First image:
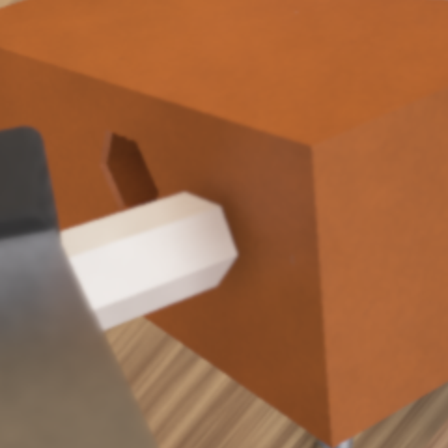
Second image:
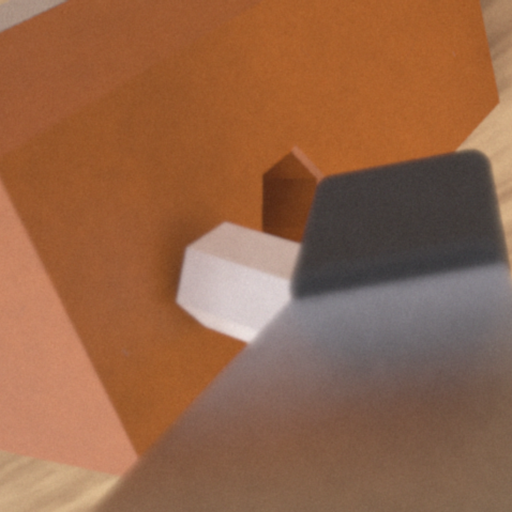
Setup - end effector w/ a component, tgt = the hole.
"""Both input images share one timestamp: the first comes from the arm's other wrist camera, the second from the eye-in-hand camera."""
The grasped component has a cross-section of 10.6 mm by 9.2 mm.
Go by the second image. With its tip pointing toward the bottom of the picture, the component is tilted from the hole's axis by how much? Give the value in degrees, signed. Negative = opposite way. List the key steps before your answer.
Tip at [215, 274]
10 mm back along its center line: [294, 300]
If it were straight, that would be at [297, 280]
The difference has a component of 20.4 px toward the bottom of the picture
At about 10.64 px/mm, that's 20.4 / 10.64 = 1.9 mm
Its rear end leans asin(1.9 / 10) = 11° that way, so its tip points toward the top of the picture
Answer: -11
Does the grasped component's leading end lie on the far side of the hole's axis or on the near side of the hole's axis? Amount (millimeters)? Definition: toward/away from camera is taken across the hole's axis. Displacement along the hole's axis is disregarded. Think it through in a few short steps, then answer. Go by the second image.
The second image: tip at [215, 274], hole at [294, 203]
The first image: tip at [200, 238], hole at [127, 177]
Let g be the gap along the axis, d the offset away from the second image's camera, and s the offset downward in the second image
s ≈ 7.9 mm
In the second image it looks -7.6 mm out along the axis: 0.8 g + 0.6 d - 0.03 s = -7.6
In the first image it looks 9.1 mm across the axis (down is positive): -0.86 d - 0.5 s = 9.1
Solving: g = 2.2 mm, d = -15.2 mm
Answer: 15.2 mm to the near side
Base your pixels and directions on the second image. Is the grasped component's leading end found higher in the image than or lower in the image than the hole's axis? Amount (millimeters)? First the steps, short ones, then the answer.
Tip at [215, 274], hole at [294, 203]
Gap along the axis ≈ 2.1 mm
Pushed straight in, it lands at [198, 273]
Its miss has a component of 74.1 px toward the bottom of the picture
Scale that way ≈ 9.36 px/mm
Offset = 74.1 / 9.36 = 7.9 mm
Answer: 7.9 mm lower
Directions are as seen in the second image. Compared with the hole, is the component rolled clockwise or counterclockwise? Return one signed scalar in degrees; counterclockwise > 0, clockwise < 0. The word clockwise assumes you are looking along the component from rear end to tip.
-2
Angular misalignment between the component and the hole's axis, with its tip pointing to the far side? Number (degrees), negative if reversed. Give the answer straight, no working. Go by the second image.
1
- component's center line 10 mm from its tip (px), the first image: [128, 264]
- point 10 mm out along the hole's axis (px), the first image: [58, 206]
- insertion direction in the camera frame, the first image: [0.88, -0.36, 0.31]
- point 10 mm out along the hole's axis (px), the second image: [368, 205]
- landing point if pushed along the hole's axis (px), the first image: [216, 231]
